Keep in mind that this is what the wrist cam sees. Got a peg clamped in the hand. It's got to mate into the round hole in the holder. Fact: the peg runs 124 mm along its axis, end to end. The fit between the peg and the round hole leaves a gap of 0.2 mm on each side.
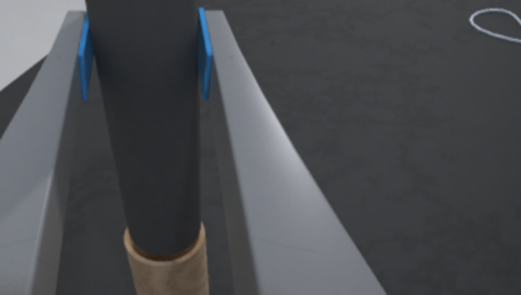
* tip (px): (164, 224)
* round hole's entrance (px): (164, 234)
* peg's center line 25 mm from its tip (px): (159, 181)
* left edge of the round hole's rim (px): (129, 239)
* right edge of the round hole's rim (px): (199, 229)
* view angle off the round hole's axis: 40.4°
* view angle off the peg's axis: 33.5°
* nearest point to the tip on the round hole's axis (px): (161, 215)
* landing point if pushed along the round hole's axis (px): (167, 243)
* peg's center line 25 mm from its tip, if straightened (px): (157, 174)
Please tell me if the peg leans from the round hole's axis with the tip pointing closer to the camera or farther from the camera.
farther
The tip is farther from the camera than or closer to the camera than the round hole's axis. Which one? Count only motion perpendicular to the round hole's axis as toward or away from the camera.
closer
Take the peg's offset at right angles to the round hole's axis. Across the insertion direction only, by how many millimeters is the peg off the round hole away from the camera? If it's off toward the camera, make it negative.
-5 mm
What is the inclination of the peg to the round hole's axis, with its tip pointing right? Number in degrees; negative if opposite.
-1.3
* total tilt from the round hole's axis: 8.3°
